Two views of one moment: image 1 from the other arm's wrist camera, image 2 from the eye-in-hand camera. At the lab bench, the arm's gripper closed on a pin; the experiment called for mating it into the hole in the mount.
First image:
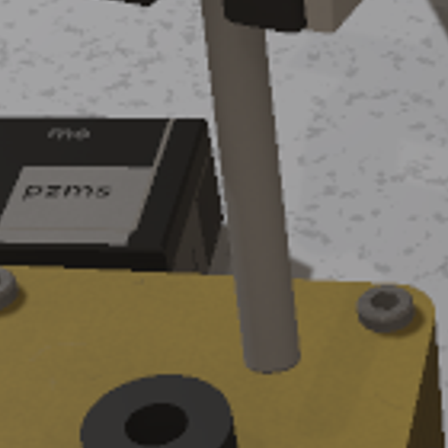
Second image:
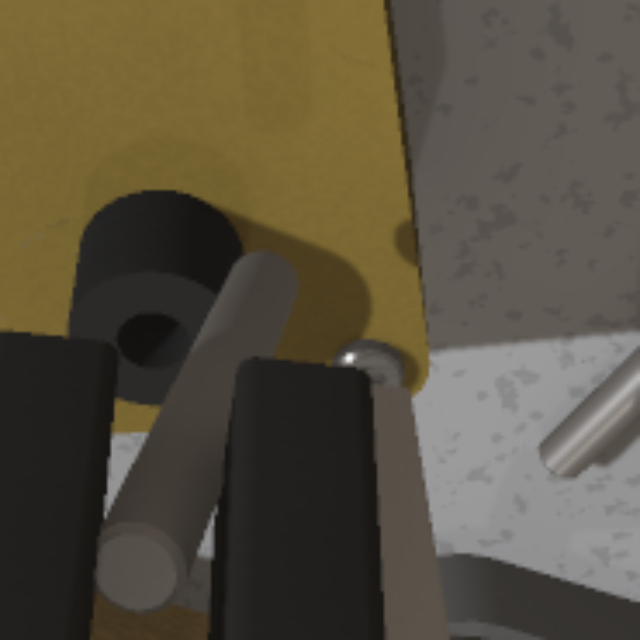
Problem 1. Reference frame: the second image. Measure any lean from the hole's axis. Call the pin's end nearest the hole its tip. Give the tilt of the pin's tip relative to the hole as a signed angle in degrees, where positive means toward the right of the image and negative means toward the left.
+8°
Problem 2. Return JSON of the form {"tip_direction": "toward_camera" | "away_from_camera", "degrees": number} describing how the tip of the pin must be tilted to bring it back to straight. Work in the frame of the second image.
{"tip_direction": "toward_camera", "degrees": 19}
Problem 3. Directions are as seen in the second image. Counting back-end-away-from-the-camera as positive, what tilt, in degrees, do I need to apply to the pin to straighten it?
19 degrees
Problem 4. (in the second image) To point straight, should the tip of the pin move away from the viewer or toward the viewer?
toward
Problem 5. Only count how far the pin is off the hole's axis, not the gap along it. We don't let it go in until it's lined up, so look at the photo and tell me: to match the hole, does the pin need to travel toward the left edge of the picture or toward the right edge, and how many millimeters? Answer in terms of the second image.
Toward the left edge, 8.7 mm
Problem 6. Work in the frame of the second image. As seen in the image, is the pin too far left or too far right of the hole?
Too far right
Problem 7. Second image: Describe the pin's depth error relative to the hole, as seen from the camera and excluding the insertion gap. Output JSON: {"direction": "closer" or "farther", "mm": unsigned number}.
{"direction": "closer", "mm": 8.7}
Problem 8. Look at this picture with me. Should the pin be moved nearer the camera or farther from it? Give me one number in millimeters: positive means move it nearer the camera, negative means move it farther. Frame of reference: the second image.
-8.7 mm
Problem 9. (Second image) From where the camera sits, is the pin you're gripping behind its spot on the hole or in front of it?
In front
